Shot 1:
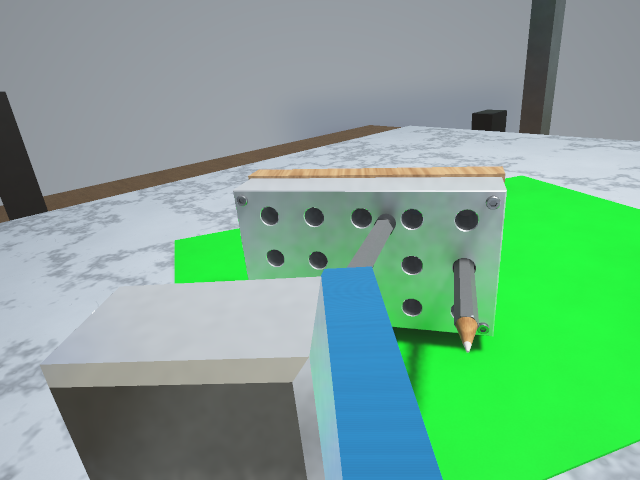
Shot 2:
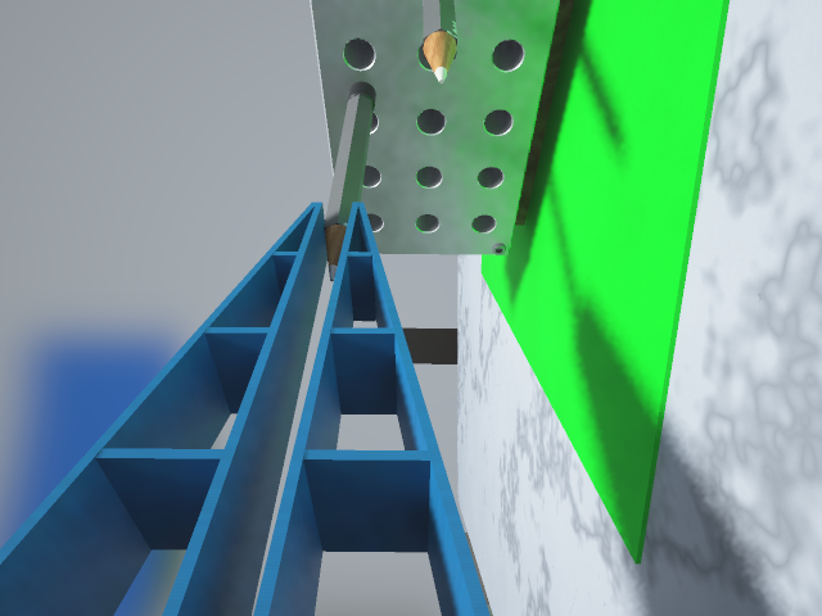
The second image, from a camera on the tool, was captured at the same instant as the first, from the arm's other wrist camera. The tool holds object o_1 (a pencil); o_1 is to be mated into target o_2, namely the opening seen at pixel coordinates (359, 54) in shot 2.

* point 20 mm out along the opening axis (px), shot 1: (408, 234)
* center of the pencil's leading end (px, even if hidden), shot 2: (363, 92)
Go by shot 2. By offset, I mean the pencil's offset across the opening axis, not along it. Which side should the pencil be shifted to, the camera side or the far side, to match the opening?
The camera side, 11.7 mm.
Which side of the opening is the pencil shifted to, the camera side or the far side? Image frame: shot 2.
The far side, 11.7 mm.
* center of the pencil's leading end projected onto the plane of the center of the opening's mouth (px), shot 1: (387, 220)
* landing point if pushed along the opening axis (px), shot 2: (363, 88)
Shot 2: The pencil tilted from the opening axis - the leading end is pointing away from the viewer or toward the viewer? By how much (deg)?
toward, 3.4 degrees
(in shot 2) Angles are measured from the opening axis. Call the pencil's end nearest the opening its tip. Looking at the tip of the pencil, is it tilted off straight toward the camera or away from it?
Toward
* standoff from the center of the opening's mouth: 2.9 mm
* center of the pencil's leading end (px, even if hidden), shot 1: (386, 222)
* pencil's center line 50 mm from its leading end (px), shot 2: (347, 185)
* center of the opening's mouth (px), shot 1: (412, 219)
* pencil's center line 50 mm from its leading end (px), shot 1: (361, 264)
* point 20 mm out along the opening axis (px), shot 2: (354, 84)
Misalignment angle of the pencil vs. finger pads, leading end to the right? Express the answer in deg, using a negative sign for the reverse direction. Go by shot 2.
1.8
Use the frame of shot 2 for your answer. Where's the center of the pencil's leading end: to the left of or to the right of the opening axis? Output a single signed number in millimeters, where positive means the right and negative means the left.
3.2
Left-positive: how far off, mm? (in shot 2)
-3.2 mm
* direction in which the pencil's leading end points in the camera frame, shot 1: [0.33, -0.37, 0.87]
